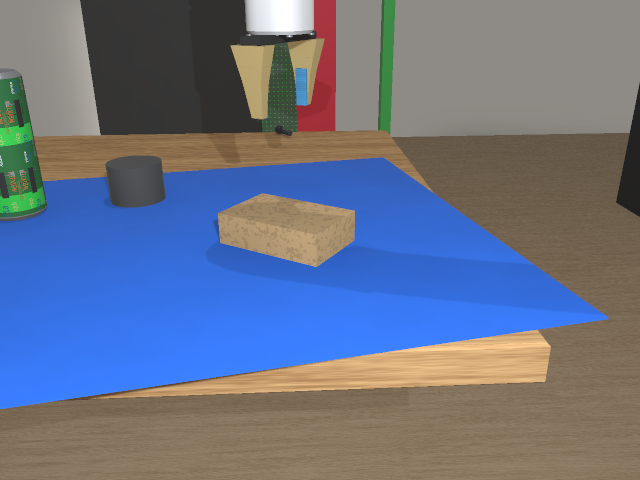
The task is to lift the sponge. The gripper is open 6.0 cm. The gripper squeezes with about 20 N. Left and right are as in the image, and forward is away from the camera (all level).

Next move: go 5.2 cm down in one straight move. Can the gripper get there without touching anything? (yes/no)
yes
